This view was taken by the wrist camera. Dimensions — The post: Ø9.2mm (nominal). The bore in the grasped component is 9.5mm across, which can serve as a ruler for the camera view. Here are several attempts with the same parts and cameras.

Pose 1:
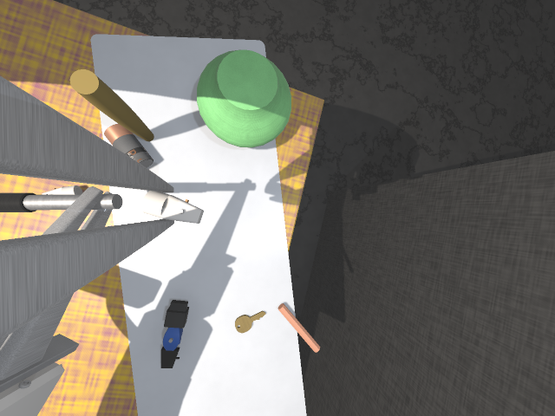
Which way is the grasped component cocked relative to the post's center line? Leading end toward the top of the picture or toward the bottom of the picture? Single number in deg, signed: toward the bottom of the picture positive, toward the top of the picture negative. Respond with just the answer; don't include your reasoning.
-17.4

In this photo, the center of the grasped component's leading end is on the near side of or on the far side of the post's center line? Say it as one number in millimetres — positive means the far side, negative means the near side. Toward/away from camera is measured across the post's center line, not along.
+4.2

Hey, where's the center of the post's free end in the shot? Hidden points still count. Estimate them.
[117, 201]

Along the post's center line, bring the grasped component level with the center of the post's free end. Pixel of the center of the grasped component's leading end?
[122, 201]

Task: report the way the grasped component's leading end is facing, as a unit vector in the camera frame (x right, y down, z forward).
[-0.96, -0.29, -0.03]

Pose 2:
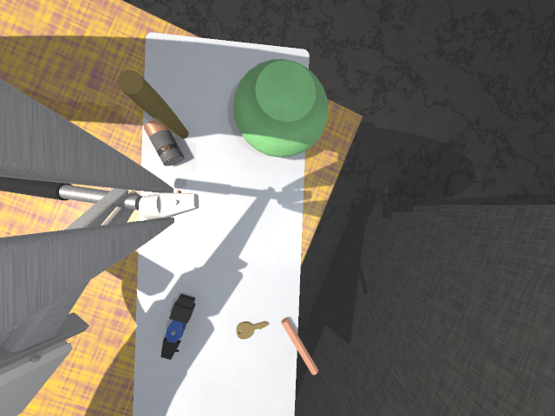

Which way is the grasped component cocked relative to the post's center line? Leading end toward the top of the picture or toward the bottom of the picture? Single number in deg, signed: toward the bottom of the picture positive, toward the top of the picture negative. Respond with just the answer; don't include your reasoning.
+14.8

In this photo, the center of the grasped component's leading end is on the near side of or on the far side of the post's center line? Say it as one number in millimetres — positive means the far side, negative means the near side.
+2.5

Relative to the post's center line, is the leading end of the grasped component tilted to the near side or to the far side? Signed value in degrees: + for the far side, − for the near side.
+6.2

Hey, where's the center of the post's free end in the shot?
[140, 202]

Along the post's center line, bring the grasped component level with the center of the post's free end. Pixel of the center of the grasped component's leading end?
[142, 206]

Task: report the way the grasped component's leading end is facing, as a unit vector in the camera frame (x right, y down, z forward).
[-0.98, 0.12, 0.15]

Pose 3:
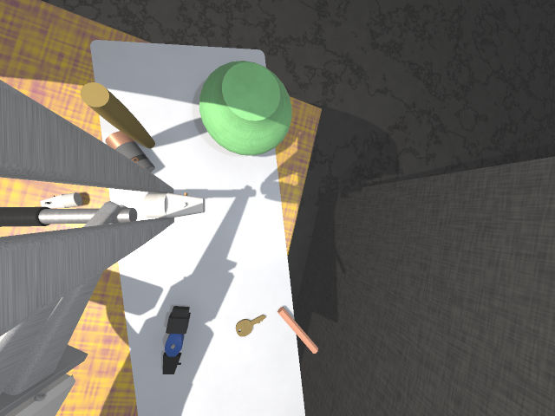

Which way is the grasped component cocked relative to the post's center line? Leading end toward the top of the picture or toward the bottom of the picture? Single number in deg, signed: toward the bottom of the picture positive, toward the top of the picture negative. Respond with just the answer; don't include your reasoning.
-0.2

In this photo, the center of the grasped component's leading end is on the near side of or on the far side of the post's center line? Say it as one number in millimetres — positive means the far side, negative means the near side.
-0.1

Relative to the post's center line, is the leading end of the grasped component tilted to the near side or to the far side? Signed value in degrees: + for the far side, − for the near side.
-0.9

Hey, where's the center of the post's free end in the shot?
[133, 215]

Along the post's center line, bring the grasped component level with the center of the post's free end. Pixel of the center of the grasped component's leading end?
[133, 205]

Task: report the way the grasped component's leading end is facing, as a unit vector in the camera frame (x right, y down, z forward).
[-1.00, 0.01, -0.09]

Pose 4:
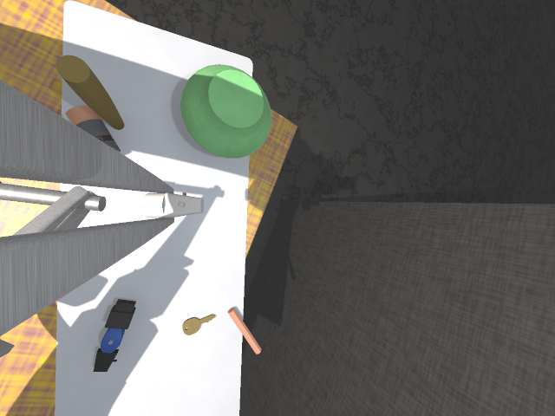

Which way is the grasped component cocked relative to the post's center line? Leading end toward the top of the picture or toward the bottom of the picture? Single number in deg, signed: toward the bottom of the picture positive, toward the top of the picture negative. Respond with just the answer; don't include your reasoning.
+7.8

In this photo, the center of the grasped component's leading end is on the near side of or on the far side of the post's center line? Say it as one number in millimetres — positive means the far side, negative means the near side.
-2.6

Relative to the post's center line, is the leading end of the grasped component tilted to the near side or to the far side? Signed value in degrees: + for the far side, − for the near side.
+13.7

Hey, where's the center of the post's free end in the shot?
[102, 203]

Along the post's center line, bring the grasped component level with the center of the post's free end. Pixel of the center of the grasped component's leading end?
[100, 199]

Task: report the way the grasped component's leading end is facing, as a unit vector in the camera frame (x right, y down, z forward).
[-1.00, 0.01, -0.03]

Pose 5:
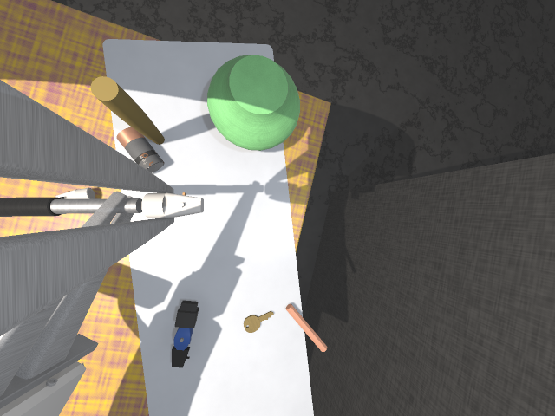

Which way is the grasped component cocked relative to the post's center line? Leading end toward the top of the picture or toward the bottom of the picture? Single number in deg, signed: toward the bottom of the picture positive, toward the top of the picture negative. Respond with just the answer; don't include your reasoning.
0.0

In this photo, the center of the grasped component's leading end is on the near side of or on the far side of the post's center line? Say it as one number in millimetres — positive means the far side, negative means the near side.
0.0

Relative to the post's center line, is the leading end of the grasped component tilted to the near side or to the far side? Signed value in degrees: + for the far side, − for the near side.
0.0

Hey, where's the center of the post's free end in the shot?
[140, 205]

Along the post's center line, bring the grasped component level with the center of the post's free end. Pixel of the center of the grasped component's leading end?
[140, 205]

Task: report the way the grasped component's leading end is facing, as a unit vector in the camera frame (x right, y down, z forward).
[-1.00, 0.01, -0.03]

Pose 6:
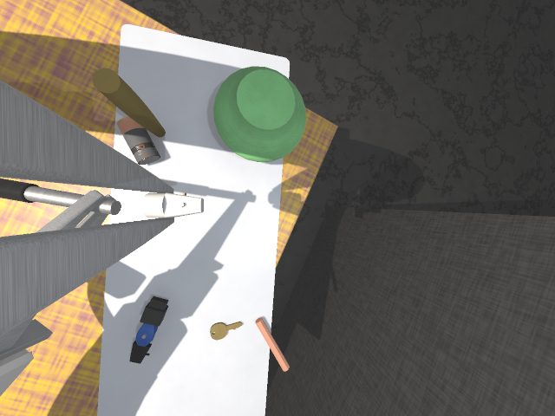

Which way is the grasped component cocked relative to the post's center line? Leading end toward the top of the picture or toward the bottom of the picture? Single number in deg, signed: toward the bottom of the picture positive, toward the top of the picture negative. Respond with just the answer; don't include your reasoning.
+10.4

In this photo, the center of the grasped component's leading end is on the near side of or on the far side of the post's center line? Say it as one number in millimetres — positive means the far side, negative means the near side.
+1.0

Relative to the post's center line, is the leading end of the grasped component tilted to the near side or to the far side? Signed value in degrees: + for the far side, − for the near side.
+1.5

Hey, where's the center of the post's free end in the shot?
[116, 207]

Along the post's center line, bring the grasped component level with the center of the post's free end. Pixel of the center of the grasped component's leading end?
[119, 200]

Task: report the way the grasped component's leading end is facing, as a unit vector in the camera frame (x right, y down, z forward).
[-1.00, 0.01, -0.03]
